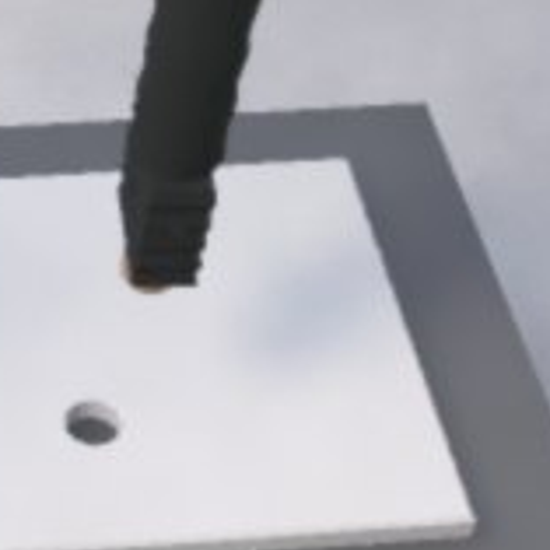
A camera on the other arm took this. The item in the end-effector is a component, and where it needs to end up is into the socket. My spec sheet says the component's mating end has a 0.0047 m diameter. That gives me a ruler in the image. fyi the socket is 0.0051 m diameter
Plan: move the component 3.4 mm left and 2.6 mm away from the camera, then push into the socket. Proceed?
No. Swing the component's top 4° left and 5° away from the camera, pivoting on its lower end. Then make that move, and slide it straight in.
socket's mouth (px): x=93, y=421
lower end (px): x=148, y=272
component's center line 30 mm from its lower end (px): x=204, y=10
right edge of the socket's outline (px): x=122, y=425
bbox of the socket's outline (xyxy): [64, 399, 122, 444]
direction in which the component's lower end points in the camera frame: [-0.06, 0.70, 0.71]
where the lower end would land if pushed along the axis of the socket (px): x=129, y=449
